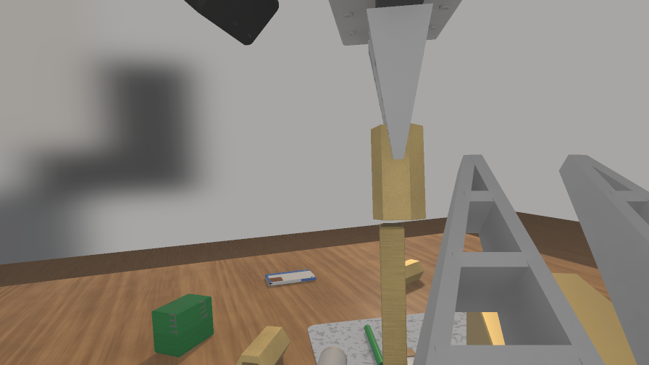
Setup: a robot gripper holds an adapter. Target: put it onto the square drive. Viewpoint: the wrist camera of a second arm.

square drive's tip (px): (391, 224)
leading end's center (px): (399, 219)
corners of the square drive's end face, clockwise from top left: (380, 223), (400, 222), (402, 226), (381, 226)
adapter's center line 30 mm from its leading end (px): (397, 162)
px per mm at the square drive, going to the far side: 0.3
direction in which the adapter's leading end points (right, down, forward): [0.02, 1.00, -0.03]
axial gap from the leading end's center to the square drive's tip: 3 mm
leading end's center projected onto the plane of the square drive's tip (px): (399, 224)
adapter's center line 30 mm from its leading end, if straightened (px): (397, 161)

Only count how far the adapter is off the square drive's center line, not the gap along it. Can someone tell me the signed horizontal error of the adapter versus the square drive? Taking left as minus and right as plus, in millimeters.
+4 mm

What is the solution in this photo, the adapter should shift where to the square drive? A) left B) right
A

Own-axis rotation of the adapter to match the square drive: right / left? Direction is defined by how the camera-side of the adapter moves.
right

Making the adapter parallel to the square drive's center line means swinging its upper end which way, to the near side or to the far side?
near side
